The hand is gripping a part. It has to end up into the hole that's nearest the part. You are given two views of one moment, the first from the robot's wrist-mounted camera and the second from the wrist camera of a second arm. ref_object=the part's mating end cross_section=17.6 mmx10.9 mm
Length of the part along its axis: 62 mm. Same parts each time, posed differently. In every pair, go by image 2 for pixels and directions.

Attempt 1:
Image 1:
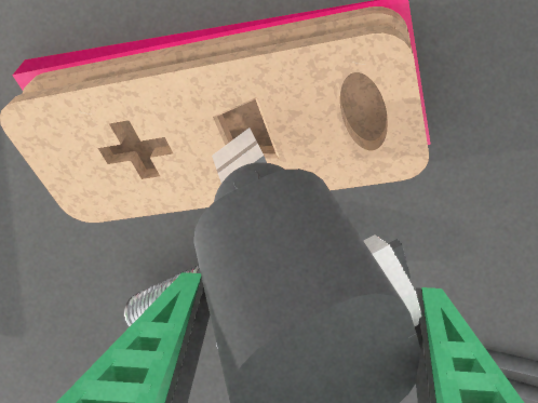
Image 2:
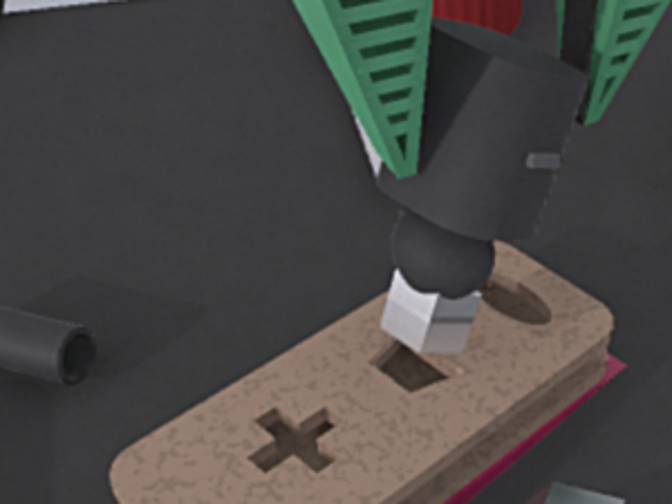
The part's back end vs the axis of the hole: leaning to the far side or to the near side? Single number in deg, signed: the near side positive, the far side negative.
-18
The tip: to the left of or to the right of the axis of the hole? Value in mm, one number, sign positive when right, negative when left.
+1
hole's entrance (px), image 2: (410, 363)
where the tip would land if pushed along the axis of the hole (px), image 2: (417, 368)

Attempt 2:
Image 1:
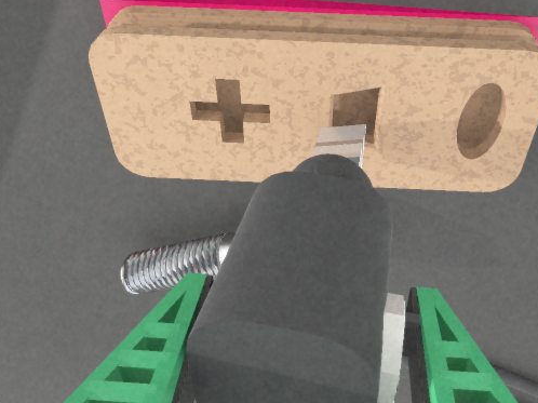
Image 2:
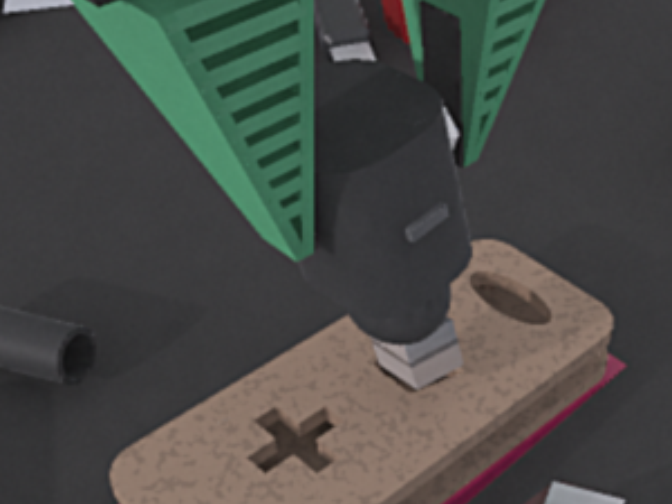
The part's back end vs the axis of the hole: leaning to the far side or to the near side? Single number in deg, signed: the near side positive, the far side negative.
+2
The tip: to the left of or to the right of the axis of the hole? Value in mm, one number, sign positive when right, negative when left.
+1
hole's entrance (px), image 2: (410, 363)
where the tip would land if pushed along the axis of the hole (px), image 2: (417, 382)

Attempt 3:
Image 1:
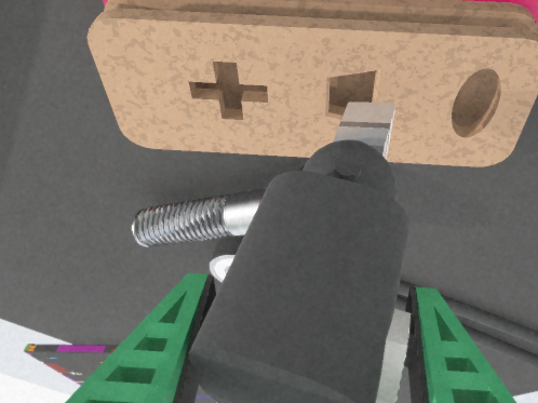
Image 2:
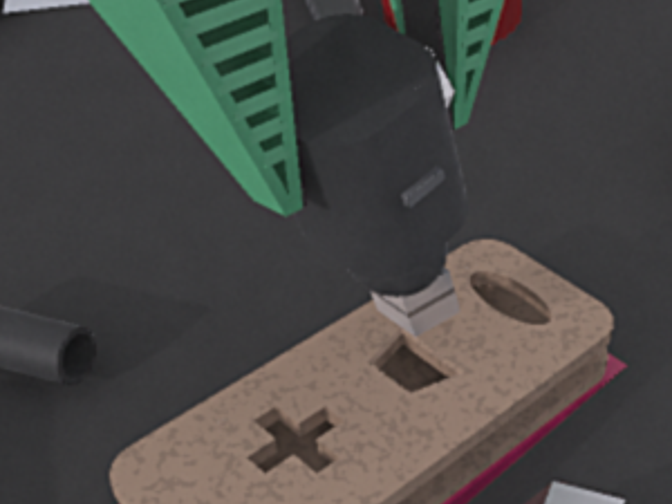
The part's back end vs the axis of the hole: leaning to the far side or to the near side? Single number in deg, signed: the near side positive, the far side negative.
+9
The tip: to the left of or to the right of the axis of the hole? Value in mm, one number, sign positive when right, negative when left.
+1
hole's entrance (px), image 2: (410, 363)
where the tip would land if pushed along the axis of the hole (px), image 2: (416, 347)

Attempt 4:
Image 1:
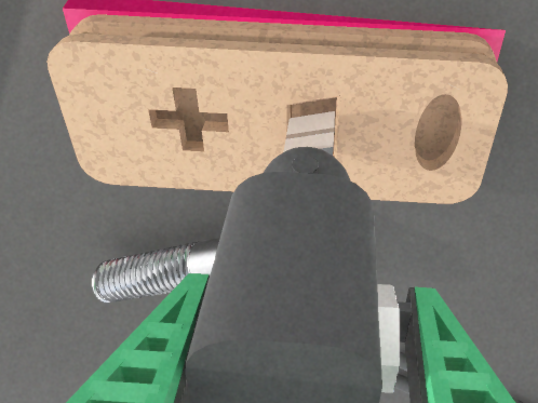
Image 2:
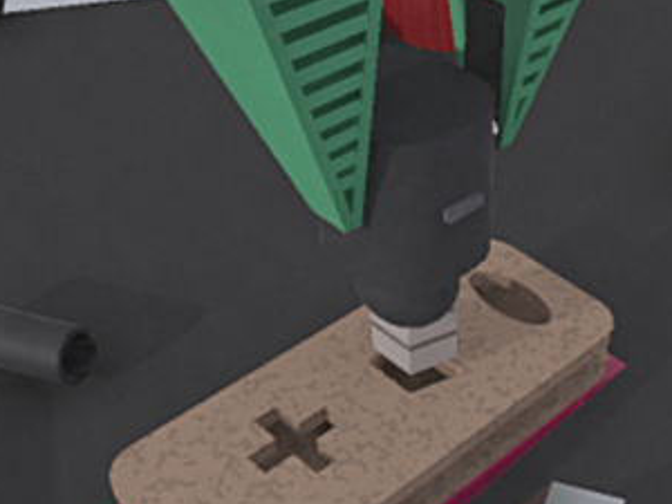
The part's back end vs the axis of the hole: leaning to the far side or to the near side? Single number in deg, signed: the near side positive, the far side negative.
0
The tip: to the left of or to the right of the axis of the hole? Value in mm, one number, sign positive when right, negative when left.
0
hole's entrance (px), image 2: (410, 363)
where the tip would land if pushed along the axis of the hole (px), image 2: (410, 363)

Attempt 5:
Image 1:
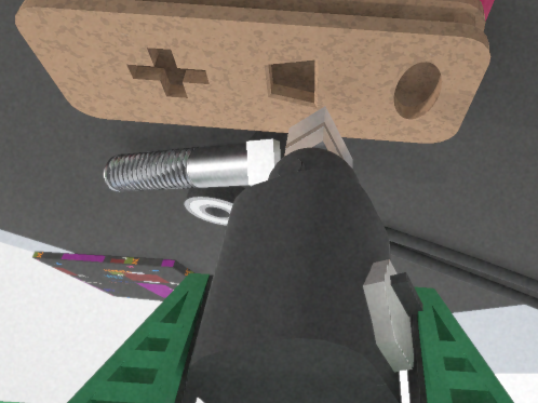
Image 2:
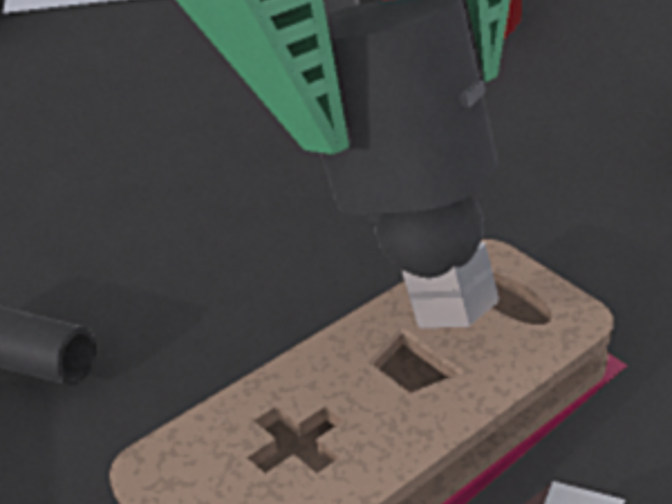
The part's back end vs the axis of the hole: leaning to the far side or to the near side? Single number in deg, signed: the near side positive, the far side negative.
-16
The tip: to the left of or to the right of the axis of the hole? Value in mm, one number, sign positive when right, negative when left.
+9
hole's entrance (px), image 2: (410, 363)
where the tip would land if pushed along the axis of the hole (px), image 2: (453, 356)

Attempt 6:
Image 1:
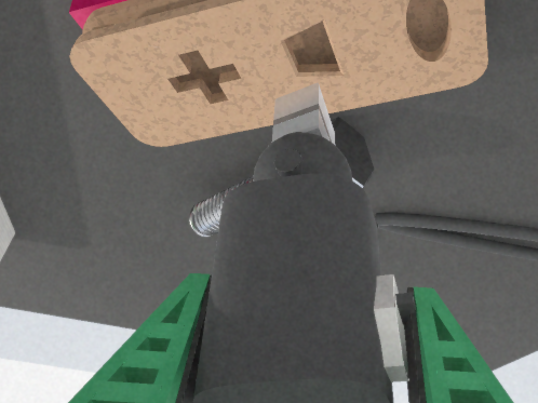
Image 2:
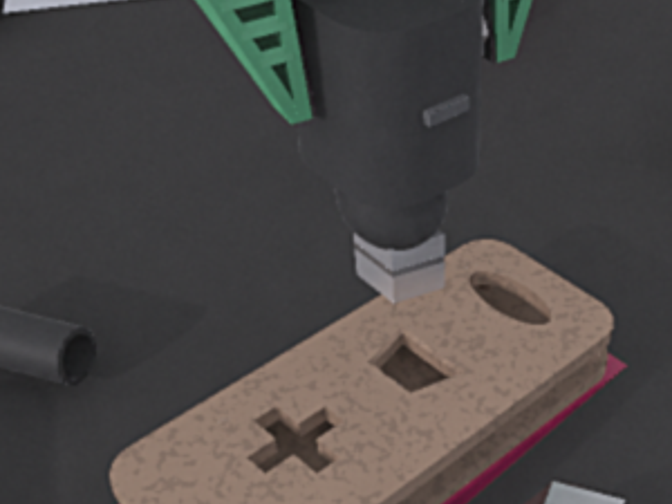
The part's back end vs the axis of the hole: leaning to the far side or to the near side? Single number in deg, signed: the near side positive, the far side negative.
0
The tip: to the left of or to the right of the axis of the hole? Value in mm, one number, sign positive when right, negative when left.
-2
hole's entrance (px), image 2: (410, 363)
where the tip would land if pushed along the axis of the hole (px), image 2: (400, 359)
